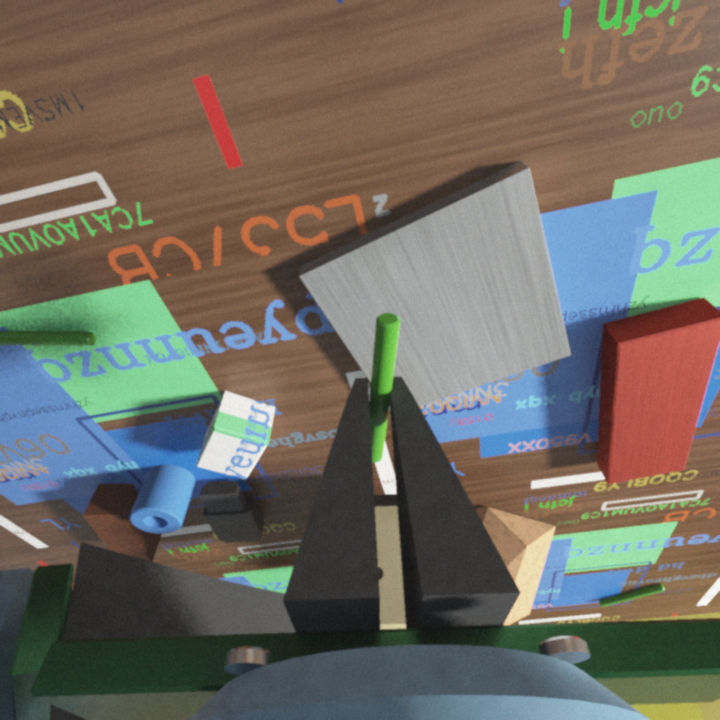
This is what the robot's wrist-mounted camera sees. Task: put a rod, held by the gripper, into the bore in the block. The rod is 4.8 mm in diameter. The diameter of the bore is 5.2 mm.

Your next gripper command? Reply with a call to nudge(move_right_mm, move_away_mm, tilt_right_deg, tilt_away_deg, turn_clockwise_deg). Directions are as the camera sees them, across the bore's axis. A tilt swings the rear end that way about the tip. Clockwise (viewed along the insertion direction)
nudge(0.1, 0.1, -5, 0, 0)
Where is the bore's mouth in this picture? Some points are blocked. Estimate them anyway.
[376, 573]
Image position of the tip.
[373, 456]
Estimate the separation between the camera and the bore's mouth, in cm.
17.9 cm
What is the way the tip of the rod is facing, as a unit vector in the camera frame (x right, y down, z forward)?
[-0.04, 0.76, 0.65]
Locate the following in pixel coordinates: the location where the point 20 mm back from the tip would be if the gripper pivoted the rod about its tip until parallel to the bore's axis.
[372, 404]
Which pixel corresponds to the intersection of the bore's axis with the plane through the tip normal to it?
[373, 456]
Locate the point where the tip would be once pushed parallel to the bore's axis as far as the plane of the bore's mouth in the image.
[376, 573]
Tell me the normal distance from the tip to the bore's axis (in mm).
0.1 mm
